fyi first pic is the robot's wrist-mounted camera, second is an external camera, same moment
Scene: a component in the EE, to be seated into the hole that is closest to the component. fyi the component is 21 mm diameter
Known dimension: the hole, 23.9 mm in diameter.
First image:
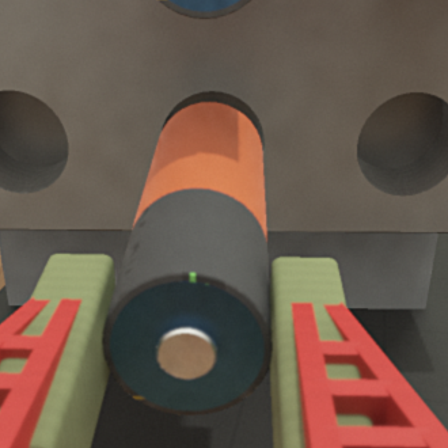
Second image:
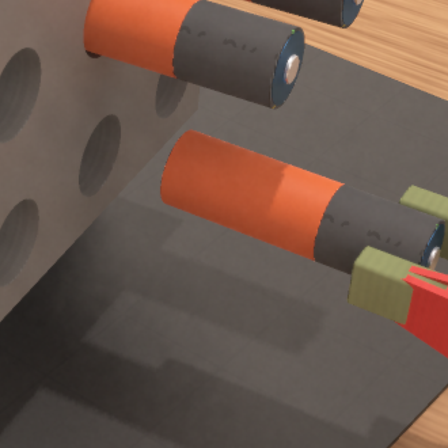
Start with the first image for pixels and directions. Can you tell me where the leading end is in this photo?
[209, 155]
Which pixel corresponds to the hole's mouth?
[212, 144]
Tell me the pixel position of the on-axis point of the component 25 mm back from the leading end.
[204, 204]
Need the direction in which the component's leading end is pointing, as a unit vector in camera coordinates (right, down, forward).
[0.03, -0.56, 0.83]
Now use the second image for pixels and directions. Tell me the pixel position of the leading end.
[178, 166]
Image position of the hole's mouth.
[100, 155]
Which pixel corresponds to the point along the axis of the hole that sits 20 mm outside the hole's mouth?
[165, 178]
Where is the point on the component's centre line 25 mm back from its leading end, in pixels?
[263, 198]
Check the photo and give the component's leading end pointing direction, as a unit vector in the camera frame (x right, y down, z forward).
[-0.84, -0.33, 0.44]
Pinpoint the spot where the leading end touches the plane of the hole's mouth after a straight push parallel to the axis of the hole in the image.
[100, 140]
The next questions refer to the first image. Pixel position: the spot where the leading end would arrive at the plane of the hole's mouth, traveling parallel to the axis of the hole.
[212, 121]
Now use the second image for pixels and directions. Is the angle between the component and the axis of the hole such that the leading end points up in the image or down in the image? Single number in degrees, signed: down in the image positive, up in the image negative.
-1.6
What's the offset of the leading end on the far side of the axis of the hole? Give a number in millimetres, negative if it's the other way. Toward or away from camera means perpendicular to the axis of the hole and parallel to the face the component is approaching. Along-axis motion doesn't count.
-3.2
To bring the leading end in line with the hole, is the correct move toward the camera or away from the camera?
away
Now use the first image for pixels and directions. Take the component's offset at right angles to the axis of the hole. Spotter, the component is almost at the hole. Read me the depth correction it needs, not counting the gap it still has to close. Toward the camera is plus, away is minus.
-5.2 mm
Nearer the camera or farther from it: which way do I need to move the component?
Farther from it.
